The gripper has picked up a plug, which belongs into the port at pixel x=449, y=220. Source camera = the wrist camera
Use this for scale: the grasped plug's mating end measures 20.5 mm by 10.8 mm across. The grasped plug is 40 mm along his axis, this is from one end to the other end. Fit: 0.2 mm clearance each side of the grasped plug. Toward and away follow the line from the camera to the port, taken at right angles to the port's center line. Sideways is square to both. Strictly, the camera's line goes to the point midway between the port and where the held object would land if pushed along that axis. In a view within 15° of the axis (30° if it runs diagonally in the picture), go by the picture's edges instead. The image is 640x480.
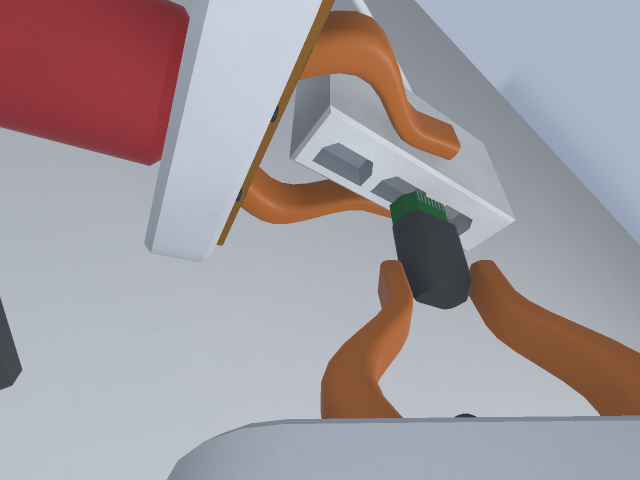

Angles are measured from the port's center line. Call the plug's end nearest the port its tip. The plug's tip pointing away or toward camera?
toward
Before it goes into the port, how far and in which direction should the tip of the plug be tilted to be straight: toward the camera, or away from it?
5.3° away from the camera
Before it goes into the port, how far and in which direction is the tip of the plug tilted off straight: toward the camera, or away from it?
5.3° toward the camera
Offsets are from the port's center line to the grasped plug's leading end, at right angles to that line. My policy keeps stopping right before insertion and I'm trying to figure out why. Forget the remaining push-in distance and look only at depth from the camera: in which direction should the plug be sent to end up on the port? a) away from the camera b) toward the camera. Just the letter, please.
a
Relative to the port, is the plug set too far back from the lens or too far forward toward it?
Too far forward toward the lens, 13.9 mm.
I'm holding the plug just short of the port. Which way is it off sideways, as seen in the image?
Left.
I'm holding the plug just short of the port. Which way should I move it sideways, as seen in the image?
Right.
